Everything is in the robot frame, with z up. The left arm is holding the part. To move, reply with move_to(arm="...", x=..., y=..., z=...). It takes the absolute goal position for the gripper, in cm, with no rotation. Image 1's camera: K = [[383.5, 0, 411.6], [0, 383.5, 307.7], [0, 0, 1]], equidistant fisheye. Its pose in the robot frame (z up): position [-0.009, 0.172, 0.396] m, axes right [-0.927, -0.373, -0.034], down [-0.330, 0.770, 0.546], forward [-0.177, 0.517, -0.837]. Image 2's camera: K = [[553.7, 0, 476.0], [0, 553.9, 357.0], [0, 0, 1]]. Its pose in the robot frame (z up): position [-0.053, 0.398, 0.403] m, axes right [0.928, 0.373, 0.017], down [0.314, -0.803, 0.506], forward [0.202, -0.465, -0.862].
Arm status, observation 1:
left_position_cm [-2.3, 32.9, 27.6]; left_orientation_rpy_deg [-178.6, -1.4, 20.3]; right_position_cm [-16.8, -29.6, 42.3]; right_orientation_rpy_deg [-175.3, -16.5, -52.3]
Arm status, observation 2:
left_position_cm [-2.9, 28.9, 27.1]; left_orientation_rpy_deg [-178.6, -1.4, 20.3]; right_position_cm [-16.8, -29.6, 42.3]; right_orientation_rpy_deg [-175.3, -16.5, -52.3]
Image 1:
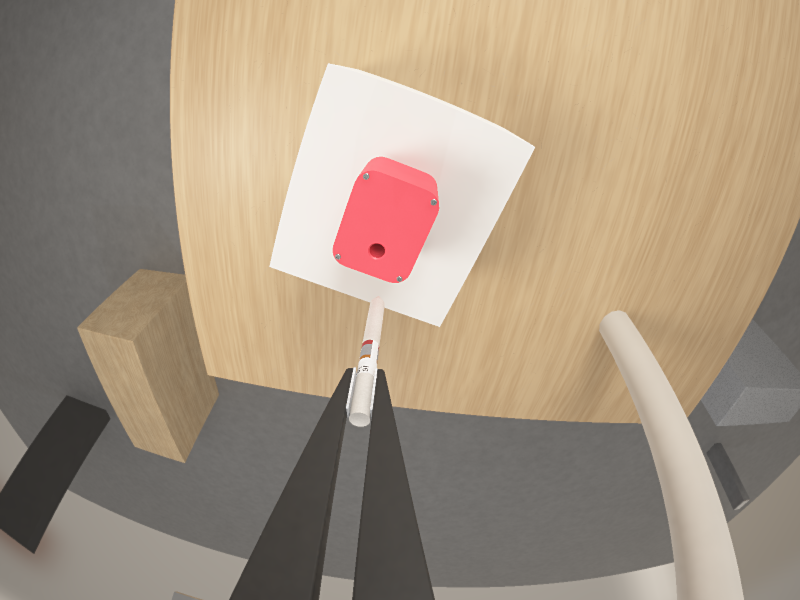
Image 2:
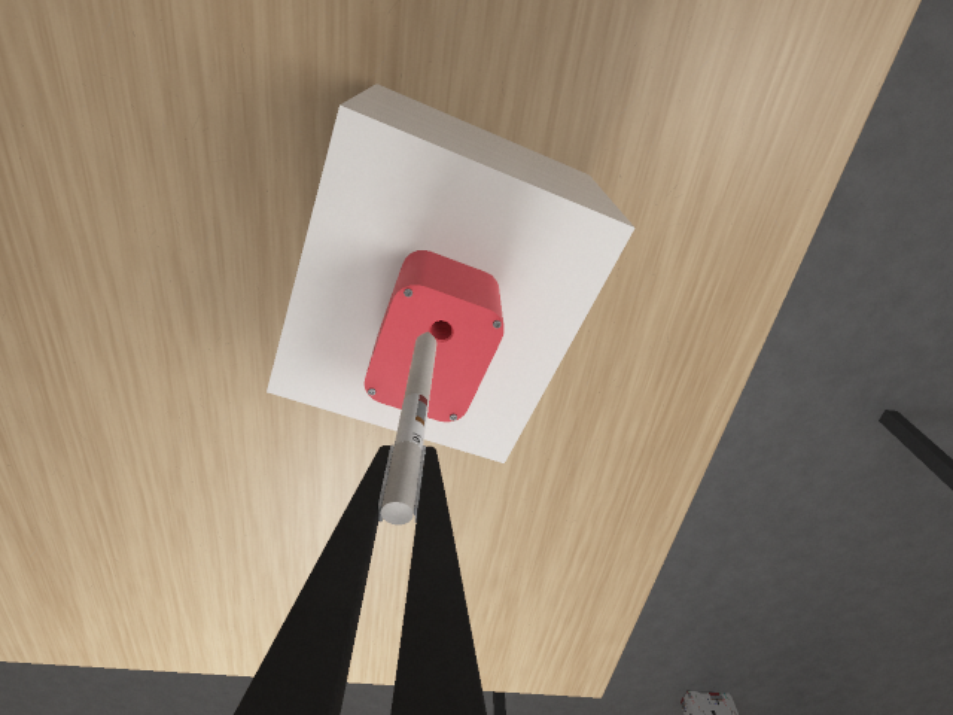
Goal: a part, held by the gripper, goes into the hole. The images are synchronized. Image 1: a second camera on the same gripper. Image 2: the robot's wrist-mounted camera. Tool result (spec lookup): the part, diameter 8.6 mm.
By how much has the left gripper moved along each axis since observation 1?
[-0.6, -4.0, -0.5]
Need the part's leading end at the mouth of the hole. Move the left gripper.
move_to(arm="left", x=-2.0, y=27.6, z=23.9)
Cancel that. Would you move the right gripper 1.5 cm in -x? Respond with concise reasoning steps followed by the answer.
Now at [-16.8, -29.6, 42.3]
Move by [-1.5, 0.0, 0.0]
x: -16.8 - 1.5 = -18.3
y: -29.6 + 0.0 = -29.6
z: 42.3 + 0.0 = 42.3
So: move_to(arm="right", x=-18.3, y=-29.6, z=42.3)
